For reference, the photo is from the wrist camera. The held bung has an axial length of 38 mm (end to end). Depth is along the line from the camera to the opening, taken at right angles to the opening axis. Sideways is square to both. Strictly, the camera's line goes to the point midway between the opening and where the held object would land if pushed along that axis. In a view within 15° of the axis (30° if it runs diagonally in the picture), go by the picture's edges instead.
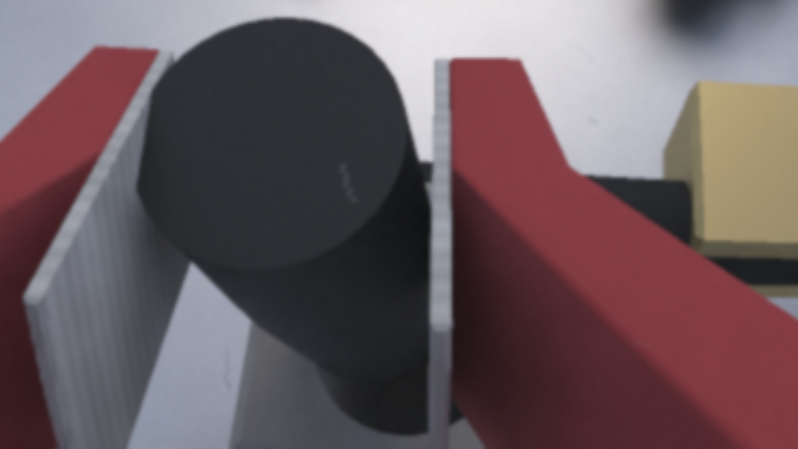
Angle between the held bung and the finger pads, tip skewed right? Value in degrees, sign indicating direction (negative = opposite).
8
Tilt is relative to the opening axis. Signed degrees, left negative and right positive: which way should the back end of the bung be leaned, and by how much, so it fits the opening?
+2°
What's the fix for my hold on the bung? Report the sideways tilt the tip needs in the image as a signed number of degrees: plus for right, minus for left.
-2°
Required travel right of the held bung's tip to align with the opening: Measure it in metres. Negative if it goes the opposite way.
0.002
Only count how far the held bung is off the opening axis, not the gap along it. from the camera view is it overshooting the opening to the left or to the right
to the left
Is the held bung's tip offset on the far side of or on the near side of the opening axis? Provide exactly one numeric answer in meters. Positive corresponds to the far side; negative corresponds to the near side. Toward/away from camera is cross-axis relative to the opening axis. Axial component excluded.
0.003
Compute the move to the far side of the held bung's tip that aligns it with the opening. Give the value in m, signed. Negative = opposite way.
-0.003
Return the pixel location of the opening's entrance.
(408, 346)
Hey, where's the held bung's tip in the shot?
(369, 314)
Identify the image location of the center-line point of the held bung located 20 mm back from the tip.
(324, 238)
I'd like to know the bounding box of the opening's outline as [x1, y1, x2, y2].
[315, 262, 503, 435]
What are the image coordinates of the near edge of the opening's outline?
(445, 428)
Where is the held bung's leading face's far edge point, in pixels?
(344, 253)
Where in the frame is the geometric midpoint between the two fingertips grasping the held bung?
(306, 164)
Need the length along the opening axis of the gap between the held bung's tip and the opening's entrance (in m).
0.004
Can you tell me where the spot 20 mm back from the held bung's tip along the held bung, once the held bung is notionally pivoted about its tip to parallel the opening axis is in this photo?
(333, 233)
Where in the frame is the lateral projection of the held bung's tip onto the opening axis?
(403, 334)
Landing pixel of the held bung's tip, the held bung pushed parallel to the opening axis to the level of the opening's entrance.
(376, 327)
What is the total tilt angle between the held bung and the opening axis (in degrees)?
2
